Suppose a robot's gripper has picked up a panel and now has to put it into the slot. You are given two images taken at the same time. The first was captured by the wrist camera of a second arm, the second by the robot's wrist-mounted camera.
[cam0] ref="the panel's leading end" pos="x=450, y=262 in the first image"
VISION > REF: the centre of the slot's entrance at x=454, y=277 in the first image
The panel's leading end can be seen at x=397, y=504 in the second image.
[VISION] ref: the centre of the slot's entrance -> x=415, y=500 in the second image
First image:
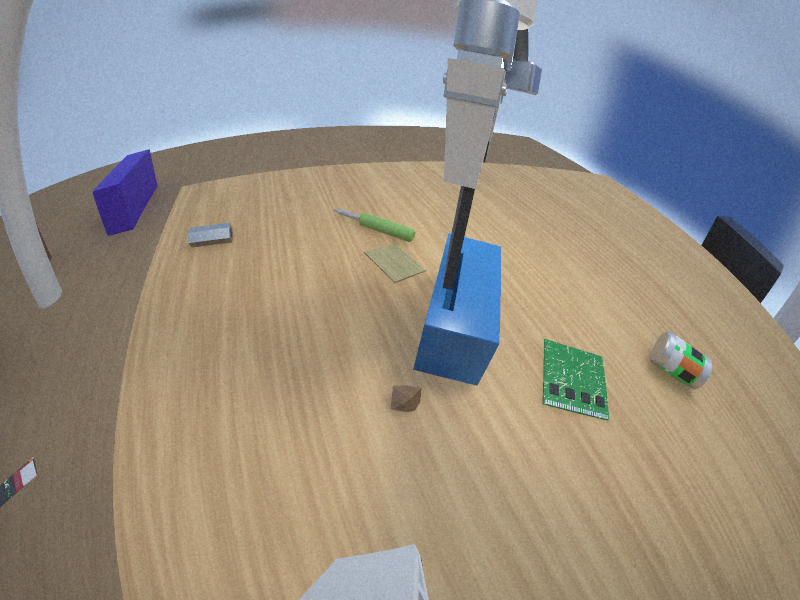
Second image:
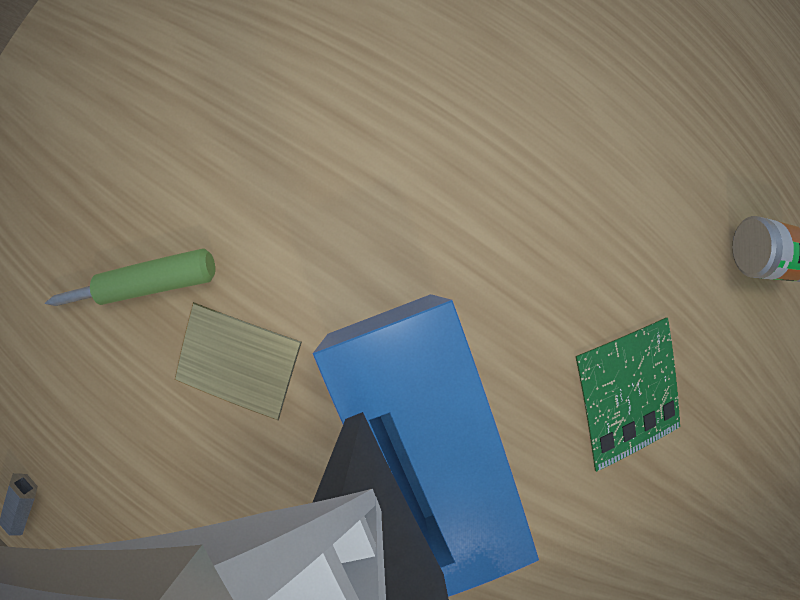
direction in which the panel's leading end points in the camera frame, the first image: [-0.11, 0.78, 0.62]
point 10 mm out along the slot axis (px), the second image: x=419, y=516
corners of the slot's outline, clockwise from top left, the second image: x=368, y=420, x=389, y=413, x=454, y=563, x=437, y=569
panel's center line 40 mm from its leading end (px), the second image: x=400, y=580
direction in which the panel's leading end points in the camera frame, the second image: [-0.02, 0.01, 1.00]
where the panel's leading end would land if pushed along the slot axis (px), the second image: x=396, y=492
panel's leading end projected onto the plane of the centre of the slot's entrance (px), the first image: x=448, y=271
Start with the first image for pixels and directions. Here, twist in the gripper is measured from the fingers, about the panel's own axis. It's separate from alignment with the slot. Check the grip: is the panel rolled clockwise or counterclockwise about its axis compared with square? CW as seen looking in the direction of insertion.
counterclockwise
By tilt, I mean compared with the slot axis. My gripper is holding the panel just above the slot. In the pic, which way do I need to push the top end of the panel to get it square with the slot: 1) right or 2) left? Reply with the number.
1
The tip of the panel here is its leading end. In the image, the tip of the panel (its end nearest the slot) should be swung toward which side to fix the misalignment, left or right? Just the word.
left
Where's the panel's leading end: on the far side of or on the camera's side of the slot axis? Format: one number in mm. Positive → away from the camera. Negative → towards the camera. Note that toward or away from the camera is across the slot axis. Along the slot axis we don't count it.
+5.6
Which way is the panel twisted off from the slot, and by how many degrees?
Counterclockwise, 2°
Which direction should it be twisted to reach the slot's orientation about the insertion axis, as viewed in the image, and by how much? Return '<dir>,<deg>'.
clockwise,2
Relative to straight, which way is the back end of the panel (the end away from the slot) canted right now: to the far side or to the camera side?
Far side
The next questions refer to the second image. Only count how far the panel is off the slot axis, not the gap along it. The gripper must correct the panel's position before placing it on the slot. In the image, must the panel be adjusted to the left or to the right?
To the right
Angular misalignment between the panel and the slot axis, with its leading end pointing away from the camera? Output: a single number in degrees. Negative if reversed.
+4
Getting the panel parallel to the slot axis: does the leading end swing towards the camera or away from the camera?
towards
